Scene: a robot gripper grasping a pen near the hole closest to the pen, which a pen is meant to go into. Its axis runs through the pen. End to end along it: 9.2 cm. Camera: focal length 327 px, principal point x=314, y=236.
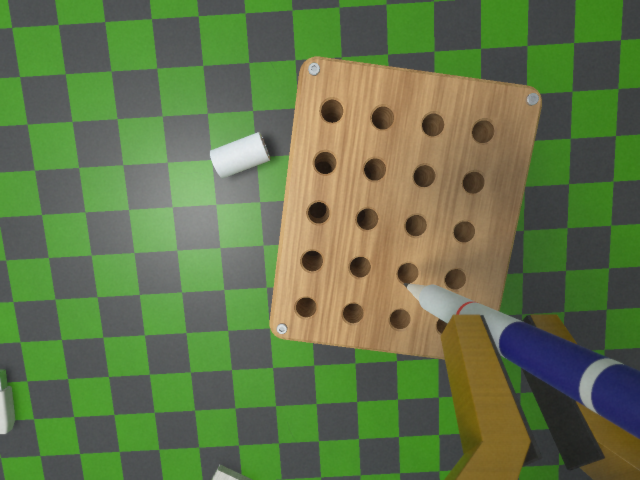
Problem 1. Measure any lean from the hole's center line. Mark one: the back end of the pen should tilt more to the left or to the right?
left
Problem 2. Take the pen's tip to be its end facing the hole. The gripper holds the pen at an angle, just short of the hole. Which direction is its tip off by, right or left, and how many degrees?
Left, 8.8 degrees
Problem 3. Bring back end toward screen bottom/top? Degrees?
Toward screen bottom, 2.7°
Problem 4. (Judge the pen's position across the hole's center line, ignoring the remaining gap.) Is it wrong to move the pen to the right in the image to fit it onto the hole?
No
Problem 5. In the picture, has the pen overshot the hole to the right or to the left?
It has overshot to the left.
